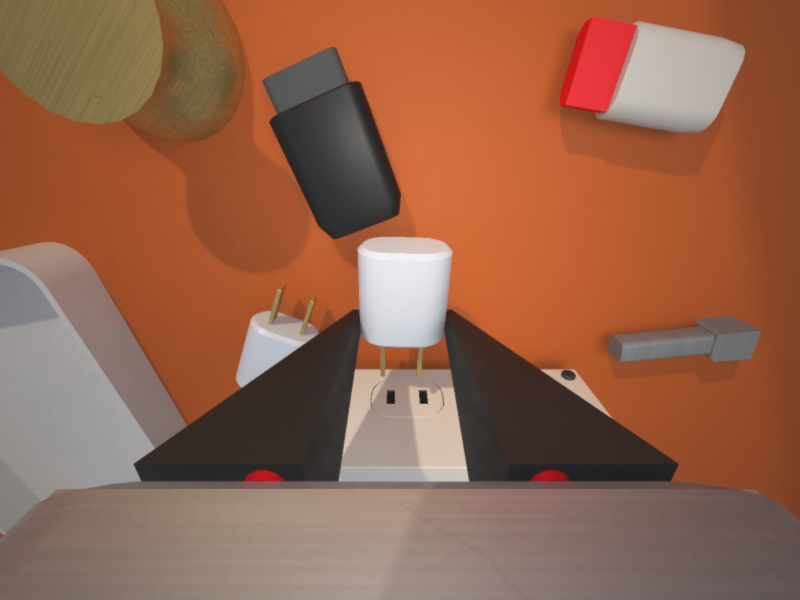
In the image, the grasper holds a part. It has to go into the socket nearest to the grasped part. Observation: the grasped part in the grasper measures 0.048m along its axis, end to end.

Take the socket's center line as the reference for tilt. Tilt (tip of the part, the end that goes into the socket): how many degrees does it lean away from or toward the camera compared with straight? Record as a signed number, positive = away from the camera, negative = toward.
3°
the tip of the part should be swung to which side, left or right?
right
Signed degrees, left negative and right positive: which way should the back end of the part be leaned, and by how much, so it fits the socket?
-2°
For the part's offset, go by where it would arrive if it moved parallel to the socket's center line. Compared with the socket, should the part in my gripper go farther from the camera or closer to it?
It should go farther from the camera.
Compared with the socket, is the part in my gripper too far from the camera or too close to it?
It's too close to the camera.
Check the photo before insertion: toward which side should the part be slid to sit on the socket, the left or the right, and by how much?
The right, 2.4 mm
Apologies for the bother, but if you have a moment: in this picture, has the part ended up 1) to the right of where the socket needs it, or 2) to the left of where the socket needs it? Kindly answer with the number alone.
2
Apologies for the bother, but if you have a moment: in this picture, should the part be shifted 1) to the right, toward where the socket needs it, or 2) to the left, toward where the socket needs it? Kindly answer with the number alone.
1
